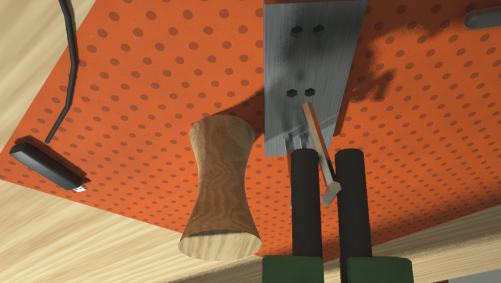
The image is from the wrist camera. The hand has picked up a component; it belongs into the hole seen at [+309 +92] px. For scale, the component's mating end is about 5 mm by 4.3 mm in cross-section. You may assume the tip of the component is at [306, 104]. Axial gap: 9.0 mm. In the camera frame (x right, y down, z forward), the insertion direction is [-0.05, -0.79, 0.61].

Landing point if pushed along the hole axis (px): [303, 90]
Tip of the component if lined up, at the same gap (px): [313, 106]

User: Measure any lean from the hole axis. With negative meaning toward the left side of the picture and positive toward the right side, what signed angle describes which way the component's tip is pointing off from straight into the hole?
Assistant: -4.9°

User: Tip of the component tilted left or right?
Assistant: Left
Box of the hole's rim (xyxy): [304, 88, 315, 96]
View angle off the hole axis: 43.9 degrees
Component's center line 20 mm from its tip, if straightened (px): [313, 139]

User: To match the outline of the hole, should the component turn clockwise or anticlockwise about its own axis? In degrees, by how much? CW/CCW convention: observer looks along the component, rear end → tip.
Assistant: Can't tell exactly from this view: probably between 4.0 degrees clockwise and 26.0 degrees anticlockwise. A closer look or another angle would help.
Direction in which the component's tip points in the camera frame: [-0.20, -0.87, 0.44]

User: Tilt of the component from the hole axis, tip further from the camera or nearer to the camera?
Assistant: Nearer

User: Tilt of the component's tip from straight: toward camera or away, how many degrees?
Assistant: Toward, 12.8°

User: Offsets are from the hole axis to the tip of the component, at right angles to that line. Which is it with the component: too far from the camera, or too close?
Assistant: Too close to the camera, 2.2 mm.

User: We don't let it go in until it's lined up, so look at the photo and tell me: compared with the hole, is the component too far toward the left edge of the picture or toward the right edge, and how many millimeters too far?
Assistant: Toward the left edge, 2.8 mm
